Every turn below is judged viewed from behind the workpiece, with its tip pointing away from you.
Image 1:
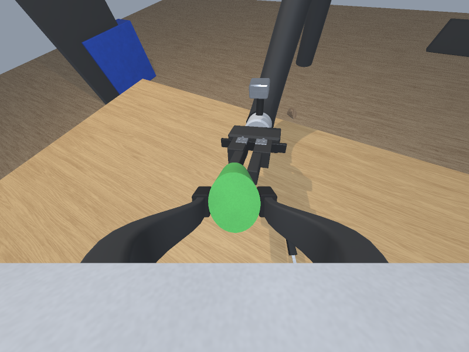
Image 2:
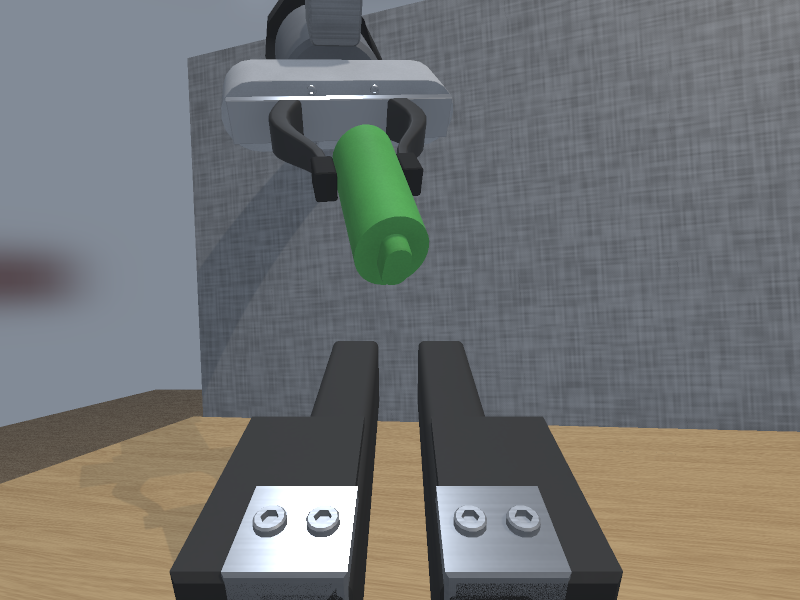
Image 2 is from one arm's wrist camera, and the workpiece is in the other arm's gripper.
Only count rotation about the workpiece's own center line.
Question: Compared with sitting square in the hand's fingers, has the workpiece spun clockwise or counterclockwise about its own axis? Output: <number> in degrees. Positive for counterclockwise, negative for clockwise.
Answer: 6
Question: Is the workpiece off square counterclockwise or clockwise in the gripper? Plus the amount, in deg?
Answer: counterclockwise, 6°
